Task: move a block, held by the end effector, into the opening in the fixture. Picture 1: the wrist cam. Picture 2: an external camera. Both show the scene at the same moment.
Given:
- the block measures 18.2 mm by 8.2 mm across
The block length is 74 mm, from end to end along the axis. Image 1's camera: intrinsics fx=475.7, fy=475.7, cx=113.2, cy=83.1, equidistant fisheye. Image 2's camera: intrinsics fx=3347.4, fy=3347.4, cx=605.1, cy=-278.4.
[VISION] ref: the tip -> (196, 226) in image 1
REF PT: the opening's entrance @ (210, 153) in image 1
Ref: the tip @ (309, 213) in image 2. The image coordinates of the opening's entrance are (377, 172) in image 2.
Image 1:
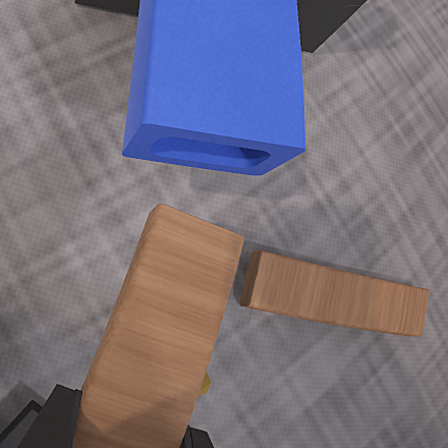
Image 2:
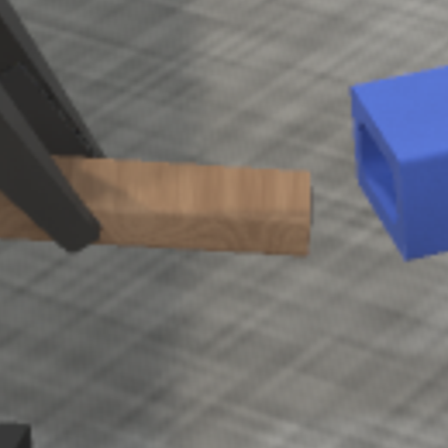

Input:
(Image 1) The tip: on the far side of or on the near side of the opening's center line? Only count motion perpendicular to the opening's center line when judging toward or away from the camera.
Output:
far side
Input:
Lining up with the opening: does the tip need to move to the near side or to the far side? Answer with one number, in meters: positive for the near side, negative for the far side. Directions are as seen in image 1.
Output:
0.0050
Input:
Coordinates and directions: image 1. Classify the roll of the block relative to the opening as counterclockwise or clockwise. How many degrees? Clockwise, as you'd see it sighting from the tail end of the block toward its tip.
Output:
clockwise, 1 degree
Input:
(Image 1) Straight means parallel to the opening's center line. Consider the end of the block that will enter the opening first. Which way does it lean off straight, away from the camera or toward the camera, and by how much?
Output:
Away from the camera, 14°
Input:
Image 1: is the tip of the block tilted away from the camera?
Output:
yes
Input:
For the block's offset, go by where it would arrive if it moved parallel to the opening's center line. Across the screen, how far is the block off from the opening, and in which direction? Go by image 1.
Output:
1.7 mm to the left
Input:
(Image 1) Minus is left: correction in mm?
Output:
1.7 mm
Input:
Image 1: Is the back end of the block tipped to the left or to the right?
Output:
left
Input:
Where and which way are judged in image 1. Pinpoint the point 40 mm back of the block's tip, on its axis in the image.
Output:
(125, 429)
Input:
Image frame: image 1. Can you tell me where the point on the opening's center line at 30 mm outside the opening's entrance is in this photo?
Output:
(197, 315)
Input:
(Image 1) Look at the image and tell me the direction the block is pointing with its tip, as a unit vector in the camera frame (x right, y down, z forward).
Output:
[0.34, -0.74, 0.57]
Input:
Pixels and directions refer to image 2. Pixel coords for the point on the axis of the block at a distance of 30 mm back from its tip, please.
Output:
(138, 203)
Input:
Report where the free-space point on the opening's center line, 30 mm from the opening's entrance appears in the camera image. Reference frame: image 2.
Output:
(213, 208)
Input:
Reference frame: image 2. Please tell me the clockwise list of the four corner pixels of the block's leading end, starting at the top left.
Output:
(310, 168), (311, 219), (307, 260), (306, 208)
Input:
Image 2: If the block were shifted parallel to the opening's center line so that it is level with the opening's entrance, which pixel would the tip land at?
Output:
(379, 198)
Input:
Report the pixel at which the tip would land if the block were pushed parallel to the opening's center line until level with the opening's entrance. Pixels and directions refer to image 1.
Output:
(201, 160)
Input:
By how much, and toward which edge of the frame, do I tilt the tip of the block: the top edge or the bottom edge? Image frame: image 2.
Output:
16° toward the top edge
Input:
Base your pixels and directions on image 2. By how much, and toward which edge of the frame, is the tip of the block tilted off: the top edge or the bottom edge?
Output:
16° toward the bottom edge
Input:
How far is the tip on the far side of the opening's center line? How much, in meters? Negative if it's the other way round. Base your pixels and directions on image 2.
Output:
0.0027
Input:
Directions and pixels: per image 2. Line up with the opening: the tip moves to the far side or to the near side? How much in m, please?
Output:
near side, 0.0027 m
